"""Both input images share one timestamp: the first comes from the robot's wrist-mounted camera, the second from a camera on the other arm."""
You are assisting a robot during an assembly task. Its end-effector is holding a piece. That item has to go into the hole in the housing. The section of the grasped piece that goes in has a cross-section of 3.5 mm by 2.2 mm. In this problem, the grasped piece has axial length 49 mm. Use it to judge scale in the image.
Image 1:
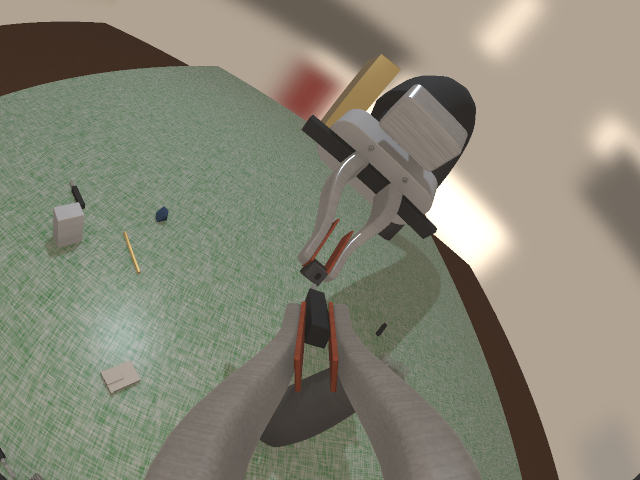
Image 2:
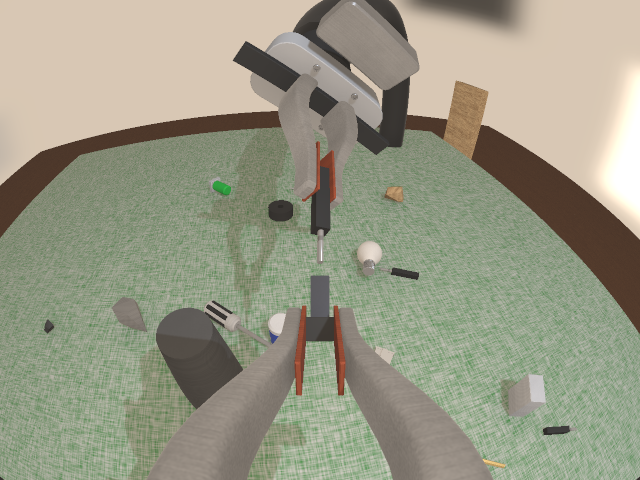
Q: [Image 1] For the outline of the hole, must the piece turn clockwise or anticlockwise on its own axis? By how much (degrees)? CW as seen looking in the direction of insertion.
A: Can't tell exactly from this view: somewhere between 34.0° clockwise and 0.0°. A closer look or another angle would help.

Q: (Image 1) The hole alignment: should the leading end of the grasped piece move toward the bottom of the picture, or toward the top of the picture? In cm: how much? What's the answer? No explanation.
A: Up, 0.4 cm

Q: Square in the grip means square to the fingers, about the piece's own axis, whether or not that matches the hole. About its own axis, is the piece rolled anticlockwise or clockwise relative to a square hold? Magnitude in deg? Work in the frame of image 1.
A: Can't tell exactly from this view: somewhere between 44.0° clockwise and 10.0° clockwise. I'd look again from closer, or from another side.

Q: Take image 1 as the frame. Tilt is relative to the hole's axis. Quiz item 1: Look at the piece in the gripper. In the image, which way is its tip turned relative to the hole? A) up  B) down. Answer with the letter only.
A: A

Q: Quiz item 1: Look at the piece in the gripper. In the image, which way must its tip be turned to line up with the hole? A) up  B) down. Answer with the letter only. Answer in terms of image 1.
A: B

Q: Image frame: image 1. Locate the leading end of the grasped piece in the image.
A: (313, 287)

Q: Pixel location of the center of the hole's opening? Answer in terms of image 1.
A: (317, 276)

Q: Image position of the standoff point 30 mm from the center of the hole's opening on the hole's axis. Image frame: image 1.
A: (328, 290)

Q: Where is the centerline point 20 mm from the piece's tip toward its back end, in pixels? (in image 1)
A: (314, 302)

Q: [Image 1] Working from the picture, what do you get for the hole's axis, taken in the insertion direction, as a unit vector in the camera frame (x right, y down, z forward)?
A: [-0.14, -0.06, 0.99]

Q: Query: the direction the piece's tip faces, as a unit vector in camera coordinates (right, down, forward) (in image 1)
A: [-0.05, -0.16, 0.99]

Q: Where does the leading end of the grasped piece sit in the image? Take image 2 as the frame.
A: (320, 262)

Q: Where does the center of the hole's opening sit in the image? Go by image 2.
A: (320, 277)

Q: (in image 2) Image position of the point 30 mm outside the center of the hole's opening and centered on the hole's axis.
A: (320, 207)

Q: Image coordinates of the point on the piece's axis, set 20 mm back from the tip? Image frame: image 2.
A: (320, 220)

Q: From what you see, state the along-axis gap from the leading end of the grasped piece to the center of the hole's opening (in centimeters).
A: 0.8 cm

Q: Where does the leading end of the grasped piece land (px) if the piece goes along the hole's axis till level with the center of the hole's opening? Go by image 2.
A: (320, 280)

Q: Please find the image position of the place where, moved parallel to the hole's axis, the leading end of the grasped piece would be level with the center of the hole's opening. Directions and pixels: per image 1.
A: (311, 283)

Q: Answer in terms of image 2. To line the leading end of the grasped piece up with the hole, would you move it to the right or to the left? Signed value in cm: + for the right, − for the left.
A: 0.0
